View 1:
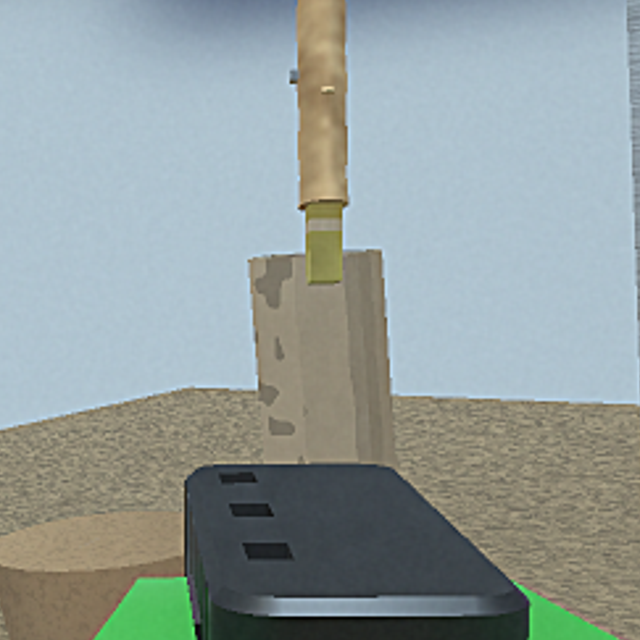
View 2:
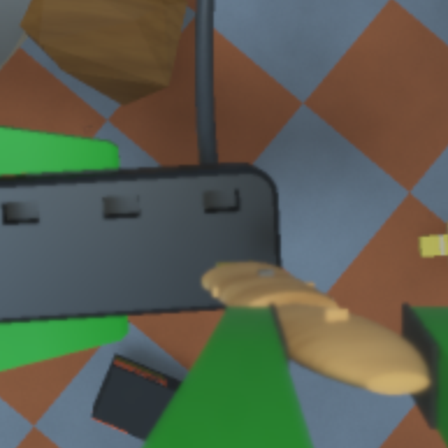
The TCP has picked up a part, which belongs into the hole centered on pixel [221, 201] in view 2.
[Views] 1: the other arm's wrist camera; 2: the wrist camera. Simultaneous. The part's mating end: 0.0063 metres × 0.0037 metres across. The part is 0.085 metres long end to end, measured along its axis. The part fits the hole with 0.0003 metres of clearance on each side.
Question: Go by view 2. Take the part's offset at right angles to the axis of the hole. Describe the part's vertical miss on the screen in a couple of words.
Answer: Too far down
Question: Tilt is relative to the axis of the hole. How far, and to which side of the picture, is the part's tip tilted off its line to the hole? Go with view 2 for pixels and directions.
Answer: 6° to the left
